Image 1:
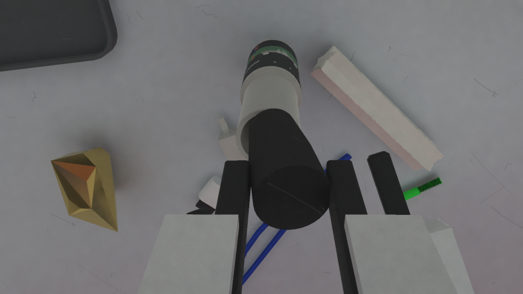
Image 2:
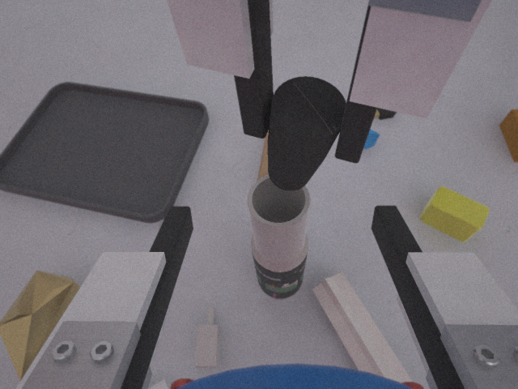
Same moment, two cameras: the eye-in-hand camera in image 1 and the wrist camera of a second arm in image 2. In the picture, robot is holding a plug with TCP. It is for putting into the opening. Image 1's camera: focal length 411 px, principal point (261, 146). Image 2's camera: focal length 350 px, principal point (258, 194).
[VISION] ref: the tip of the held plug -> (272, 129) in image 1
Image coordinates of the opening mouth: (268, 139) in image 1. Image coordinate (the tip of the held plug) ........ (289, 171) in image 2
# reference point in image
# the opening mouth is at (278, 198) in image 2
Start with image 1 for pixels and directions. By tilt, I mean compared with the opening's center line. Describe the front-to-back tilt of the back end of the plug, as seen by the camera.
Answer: Leaning away from the camera
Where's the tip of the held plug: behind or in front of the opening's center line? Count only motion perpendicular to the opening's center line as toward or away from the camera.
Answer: In front
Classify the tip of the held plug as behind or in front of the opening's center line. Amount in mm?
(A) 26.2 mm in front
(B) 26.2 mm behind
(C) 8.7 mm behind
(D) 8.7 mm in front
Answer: D
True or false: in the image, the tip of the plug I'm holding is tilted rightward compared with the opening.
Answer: False
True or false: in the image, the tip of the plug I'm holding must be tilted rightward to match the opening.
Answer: True
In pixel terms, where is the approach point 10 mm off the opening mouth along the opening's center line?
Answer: (267, 150)
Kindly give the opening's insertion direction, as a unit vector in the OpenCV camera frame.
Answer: [0.04, -0.46, 0.89]
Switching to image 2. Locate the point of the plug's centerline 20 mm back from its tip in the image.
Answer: (297, 145)
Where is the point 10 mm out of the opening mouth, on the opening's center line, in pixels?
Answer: (278, 186)
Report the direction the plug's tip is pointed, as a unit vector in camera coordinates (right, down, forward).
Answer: [-0.07, 0.40, 0.91]
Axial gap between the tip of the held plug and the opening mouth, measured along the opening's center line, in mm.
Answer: 9.4 mm
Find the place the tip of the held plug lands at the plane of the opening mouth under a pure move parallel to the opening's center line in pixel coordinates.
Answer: (288, 183)
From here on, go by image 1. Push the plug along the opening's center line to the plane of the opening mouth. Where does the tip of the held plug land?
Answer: (272, 119)
